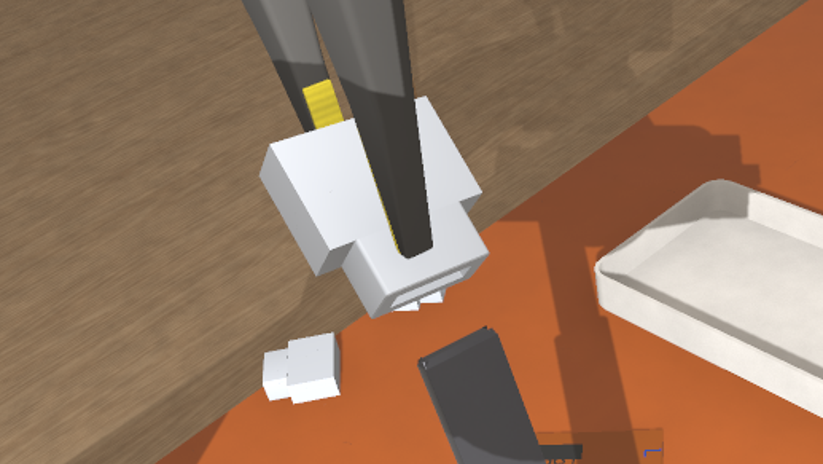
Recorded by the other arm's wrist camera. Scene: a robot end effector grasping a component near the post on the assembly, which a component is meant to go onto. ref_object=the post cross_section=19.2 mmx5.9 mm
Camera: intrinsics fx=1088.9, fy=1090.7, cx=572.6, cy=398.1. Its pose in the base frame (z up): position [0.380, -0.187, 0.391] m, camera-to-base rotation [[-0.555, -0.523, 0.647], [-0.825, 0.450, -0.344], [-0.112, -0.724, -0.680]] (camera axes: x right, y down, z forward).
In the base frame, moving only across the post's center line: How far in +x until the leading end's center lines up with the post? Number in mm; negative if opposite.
5.2
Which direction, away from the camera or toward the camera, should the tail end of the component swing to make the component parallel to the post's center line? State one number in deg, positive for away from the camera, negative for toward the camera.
-29
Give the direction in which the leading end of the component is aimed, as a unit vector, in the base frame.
[-0.78, 0.00, -0.63]
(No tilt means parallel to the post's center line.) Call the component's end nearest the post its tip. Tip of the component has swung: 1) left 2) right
2
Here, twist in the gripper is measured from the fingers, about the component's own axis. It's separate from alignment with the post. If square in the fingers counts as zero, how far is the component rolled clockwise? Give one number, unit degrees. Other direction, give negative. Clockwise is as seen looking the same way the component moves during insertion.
-12
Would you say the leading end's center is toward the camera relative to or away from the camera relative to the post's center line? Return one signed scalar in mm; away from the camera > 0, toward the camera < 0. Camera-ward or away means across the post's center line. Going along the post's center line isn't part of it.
-6.0
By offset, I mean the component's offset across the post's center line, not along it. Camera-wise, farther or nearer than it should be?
Nearer
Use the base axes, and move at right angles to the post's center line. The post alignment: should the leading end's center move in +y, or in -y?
-y
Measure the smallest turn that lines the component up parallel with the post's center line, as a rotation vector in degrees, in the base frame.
[0, -30, 0]
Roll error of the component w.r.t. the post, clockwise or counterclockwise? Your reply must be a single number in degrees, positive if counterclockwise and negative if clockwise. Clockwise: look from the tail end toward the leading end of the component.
11
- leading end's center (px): (431, 286)
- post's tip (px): (455, 343)
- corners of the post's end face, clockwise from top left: (416, 359), (484, 324), (494, 328), (424, 363)
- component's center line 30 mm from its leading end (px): (364, 170)
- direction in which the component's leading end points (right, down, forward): [0.50, 0.86, -0.07]
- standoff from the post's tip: 16.3 mm
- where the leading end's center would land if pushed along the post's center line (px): (457, 352)
